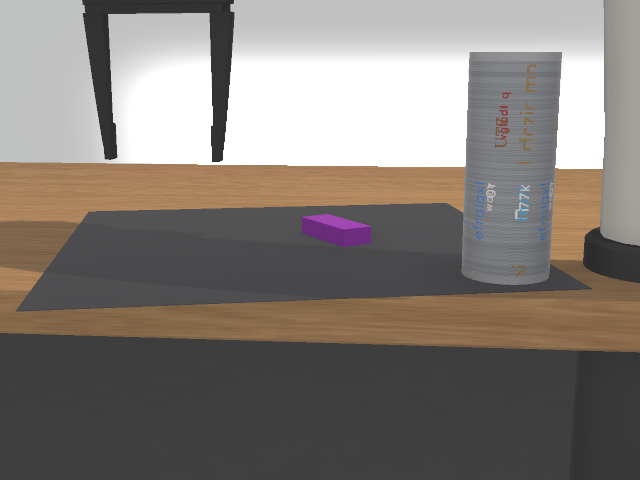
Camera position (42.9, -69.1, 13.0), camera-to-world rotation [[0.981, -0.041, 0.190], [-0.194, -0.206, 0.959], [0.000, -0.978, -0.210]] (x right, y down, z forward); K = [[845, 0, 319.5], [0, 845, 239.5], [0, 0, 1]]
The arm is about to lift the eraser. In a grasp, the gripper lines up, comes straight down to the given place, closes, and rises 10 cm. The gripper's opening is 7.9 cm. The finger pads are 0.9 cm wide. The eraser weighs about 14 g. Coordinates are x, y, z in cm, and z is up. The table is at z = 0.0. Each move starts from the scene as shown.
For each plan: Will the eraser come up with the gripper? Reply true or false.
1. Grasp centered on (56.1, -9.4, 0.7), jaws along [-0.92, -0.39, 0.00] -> true
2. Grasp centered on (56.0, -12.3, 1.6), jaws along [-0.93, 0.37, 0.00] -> false
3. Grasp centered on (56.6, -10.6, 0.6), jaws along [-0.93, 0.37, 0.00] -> true
